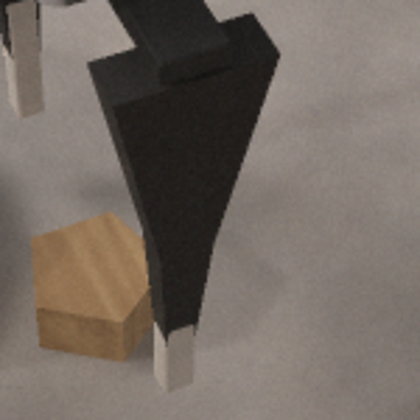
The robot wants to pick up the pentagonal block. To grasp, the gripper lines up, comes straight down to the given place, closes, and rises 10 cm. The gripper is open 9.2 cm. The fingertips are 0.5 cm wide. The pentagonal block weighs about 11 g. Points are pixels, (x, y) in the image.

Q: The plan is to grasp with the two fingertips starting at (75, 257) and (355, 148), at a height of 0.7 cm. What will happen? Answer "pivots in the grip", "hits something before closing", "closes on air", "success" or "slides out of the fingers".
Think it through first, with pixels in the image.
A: Way in: a finger hits the pentagonal block at (52, 248).
Answer: hits something before closing
